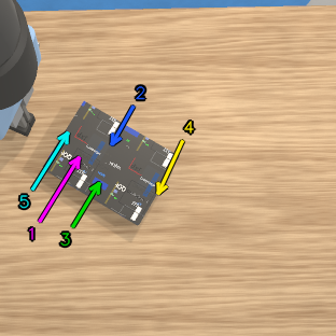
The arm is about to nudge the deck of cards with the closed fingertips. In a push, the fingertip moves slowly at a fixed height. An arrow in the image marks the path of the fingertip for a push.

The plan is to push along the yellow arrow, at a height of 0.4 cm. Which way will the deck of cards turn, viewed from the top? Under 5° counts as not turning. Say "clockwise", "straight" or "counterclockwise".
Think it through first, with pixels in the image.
The push goes from [182, 141] to [158, 192].
In the image, it goes mostly down.
The center of mass is at [110, 163].
The push's line passes right of the center of mass.
Pushing down, right of the center of mass, turns it clockwise.
Answer: clockwise
